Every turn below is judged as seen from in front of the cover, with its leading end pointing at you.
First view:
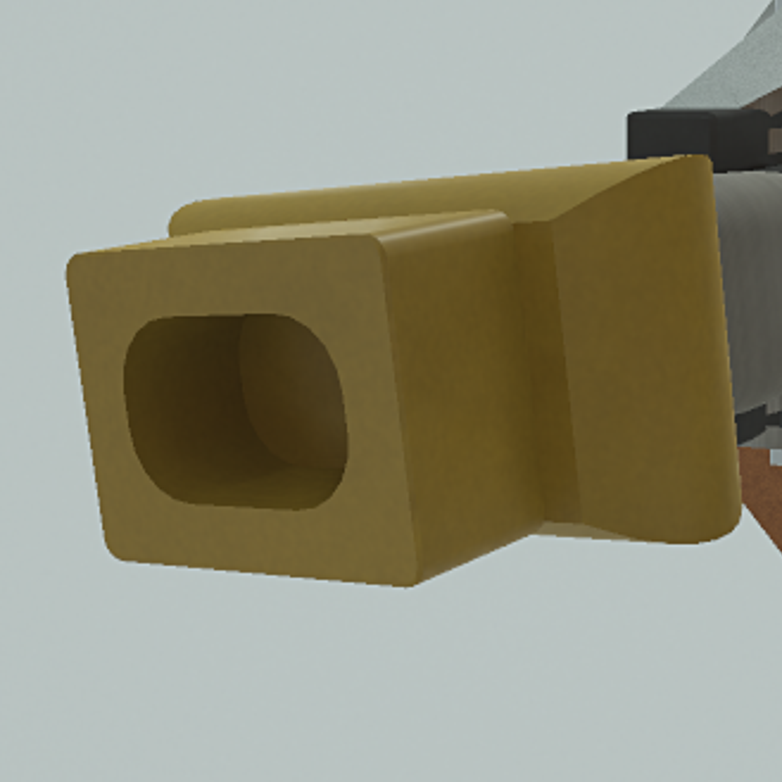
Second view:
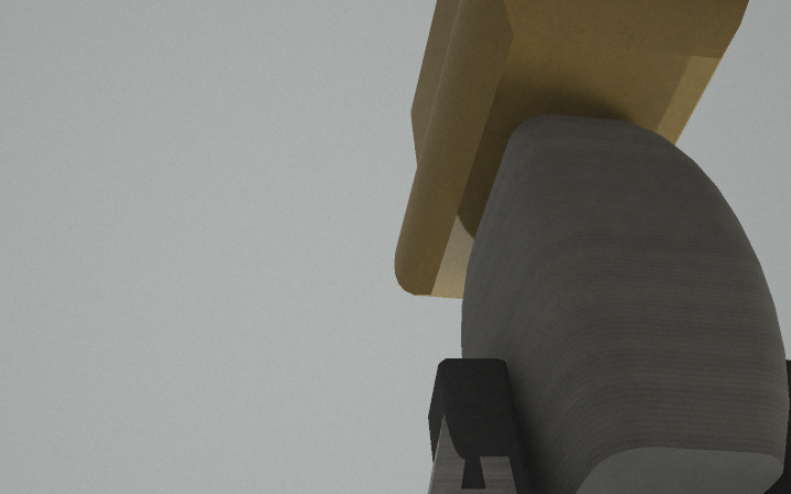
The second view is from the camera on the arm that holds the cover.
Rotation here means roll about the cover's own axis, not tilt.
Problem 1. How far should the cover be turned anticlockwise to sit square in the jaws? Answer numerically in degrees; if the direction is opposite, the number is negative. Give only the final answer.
-6

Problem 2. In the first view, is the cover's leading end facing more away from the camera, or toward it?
toward
